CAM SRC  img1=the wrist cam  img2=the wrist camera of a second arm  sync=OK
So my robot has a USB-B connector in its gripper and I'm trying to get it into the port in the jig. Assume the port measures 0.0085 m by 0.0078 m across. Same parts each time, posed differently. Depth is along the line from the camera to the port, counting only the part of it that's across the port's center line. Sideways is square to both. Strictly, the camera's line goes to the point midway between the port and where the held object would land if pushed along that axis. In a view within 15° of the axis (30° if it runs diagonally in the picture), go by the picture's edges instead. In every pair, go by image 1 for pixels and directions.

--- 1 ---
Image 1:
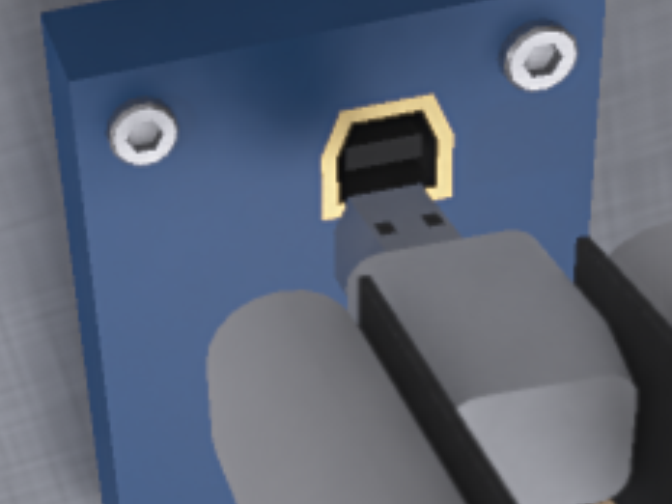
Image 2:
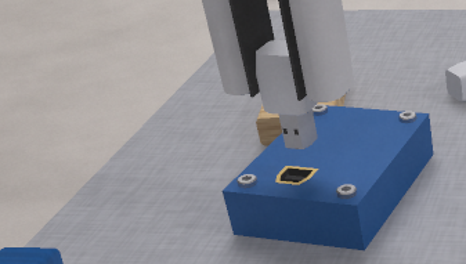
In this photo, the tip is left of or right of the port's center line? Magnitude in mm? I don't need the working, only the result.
Left, 3.5 mm

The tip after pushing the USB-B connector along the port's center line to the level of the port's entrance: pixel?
(340, 166)

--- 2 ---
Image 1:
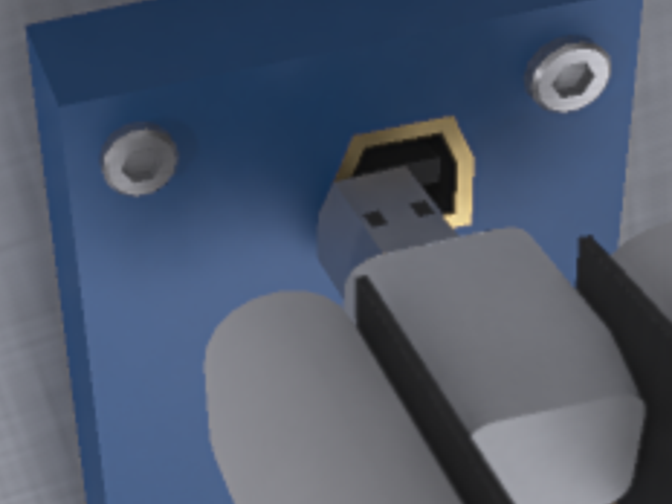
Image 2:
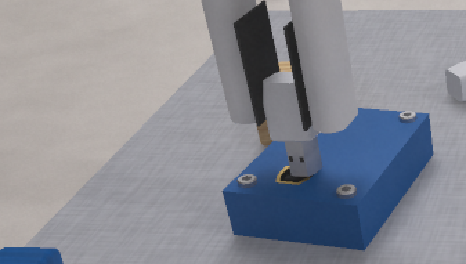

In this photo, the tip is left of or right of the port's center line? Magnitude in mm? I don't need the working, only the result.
Left, 3.3 mm

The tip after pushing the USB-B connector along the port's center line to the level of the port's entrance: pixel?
(363, 205)

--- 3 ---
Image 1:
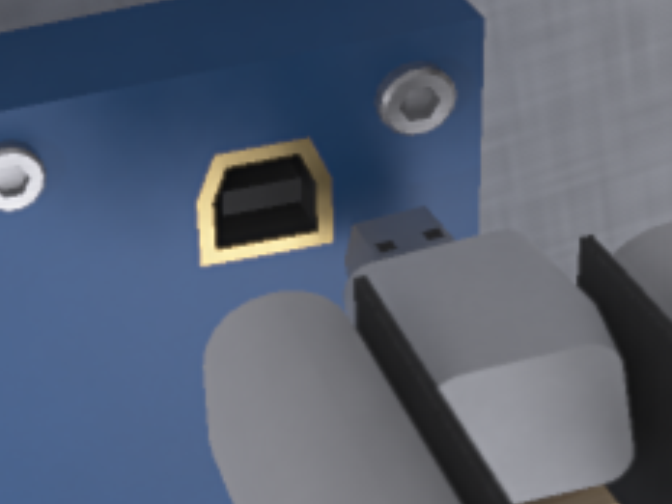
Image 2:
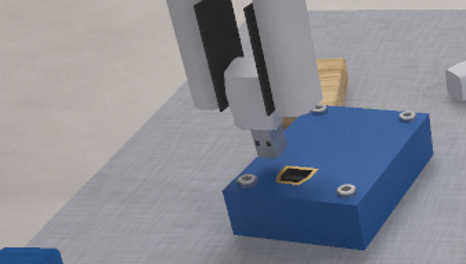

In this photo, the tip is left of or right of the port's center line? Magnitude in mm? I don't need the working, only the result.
Right, 6.3 mm

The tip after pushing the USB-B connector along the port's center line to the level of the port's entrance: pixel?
(374, 224)

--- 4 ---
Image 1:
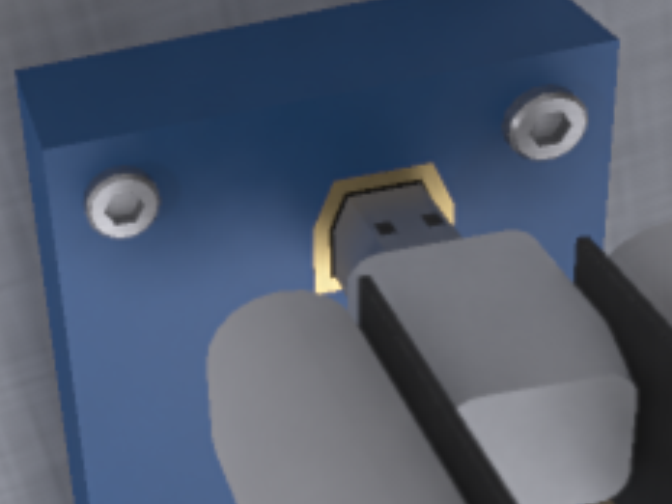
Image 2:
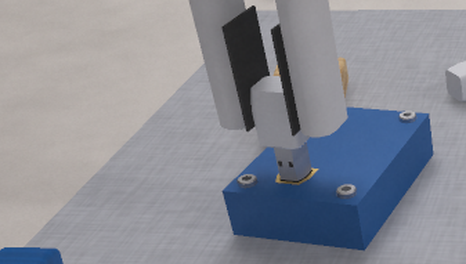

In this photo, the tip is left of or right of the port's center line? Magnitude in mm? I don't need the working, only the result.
0.0 mm

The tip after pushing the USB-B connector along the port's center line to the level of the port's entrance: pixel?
(383, 227)

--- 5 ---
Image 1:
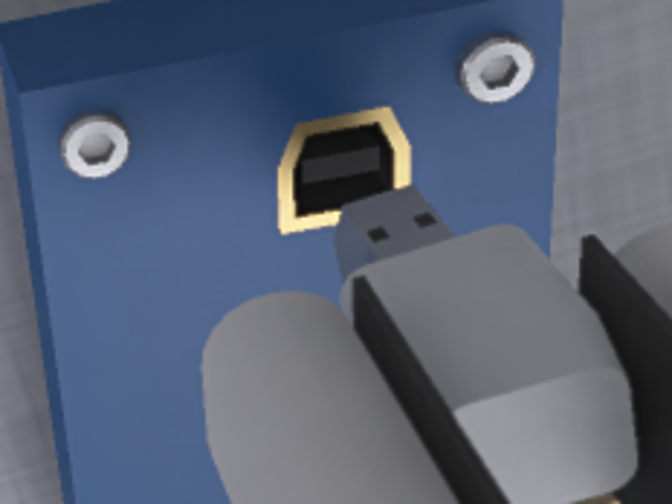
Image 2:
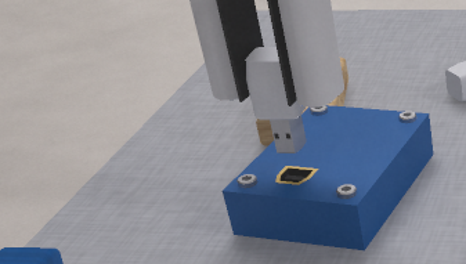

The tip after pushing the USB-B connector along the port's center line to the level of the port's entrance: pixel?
(349, 182)

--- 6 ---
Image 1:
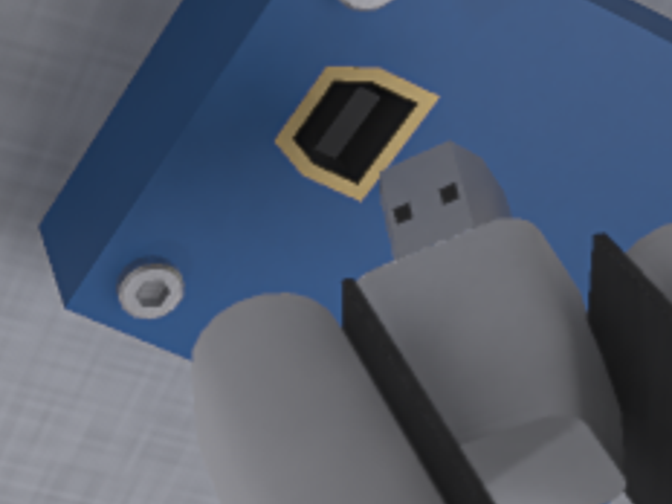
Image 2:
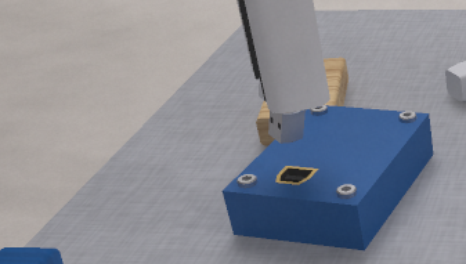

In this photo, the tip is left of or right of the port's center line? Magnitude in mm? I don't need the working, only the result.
Right, 2.4 mm

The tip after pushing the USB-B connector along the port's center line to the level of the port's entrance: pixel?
(381, 117)
